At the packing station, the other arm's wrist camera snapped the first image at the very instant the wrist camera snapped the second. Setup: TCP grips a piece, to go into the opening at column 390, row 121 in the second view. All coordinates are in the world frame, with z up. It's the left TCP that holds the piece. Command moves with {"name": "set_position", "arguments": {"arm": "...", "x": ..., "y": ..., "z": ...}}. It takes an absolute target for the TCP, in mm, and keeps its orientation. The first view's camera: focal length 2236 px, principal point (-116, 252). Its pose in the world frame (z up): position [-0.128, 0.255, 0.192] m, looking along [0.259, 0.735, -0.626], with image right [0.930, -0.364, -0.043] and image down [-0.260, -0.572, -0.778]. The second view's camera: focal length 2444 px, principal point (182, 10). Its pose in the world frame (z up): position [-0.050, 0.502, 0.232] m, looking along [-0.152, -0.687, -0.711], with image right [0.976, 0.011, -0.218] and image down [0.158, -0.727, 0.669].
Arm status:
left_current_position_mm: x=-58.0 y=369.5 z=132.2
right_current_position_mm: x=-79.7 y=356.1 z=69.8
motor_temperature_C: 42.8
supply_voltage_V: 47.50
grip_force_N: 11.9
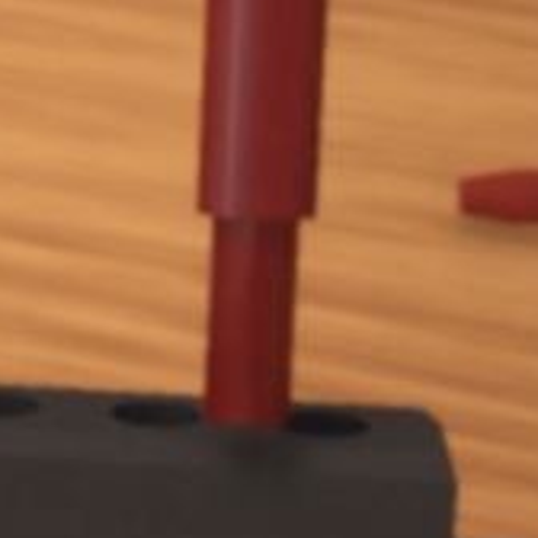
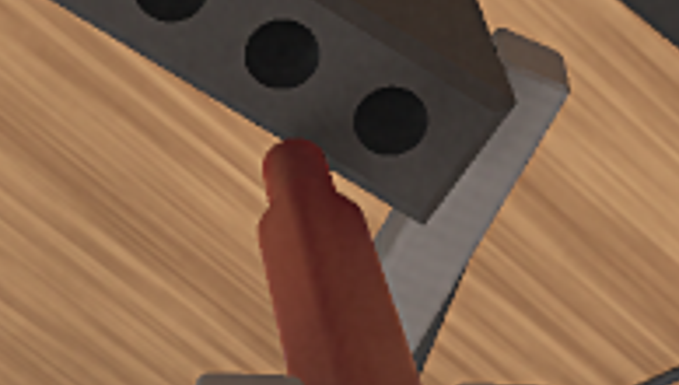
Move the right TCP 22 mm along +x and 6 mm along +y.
{"name": "set_position", "arguments": {"arm": "right", "x": -57.7, "y": 362.1, "z": 69.8}}

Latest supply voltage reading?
47.50 V
